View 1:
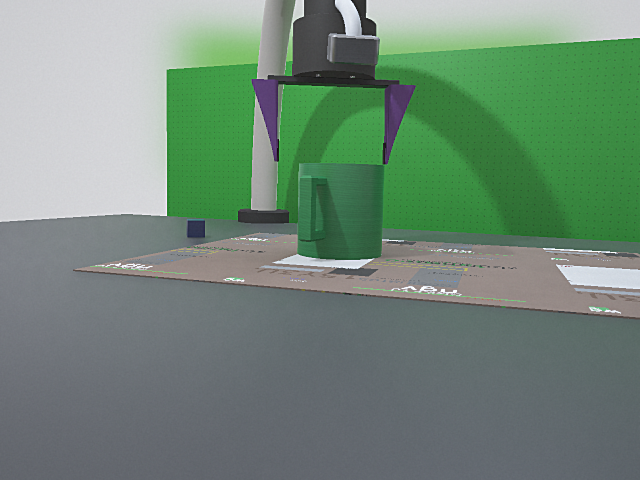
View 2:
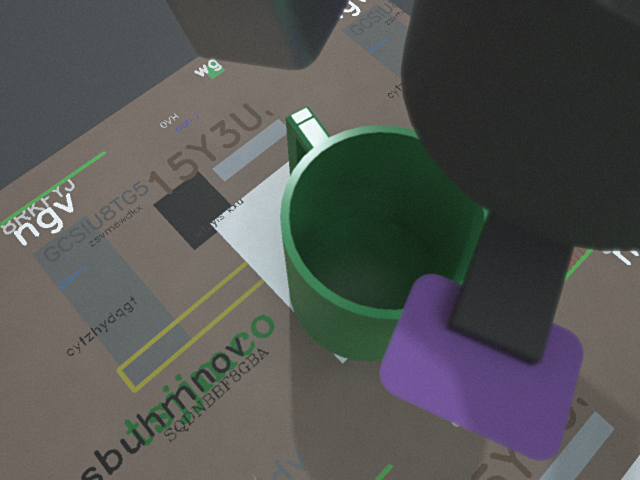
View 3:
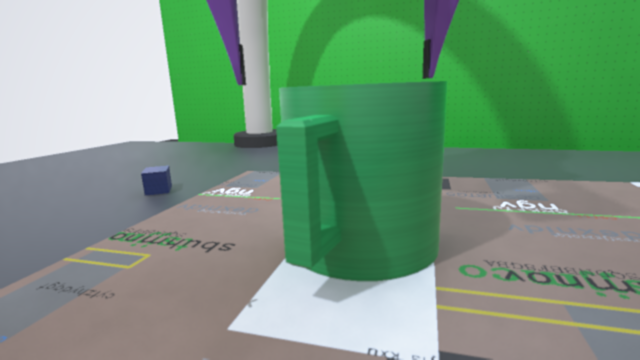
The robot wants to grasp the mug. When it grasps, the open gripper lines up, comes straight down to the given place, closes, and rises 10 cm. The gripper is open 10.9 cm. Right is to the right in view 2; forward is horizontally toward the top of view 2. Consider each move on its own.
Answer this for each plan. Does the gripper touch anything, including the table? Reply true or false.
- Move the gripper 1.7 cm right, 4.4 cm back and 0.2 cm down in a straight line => false
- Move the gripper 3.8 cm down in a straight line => false
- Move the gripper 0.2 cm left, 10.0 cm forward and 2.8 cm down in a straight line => true
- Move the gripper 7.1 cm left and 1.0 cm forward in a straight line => false
